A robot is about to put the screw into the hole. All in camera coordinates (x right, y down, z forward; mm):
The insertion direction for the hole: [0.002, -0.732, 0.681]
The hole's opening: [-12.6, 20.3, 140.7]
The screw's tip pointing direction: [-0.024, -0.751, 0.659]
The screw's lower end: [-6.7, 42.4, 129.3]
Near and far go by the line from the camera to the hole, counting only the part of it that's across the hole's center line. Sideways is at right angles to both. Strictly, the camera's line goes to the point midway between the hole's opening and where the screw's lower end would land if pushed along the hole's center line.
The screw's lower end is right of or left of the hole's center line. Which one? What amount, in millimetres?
Right, 6 mm

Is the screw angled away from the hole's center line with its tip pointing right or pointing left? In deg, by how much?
Left, 2°

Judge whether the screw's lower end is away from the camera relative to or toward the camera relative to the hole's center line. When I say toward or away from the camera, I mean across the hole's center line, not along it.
Away

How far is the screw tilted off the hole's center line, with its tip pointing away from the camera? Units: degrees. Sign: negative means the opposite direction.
-2
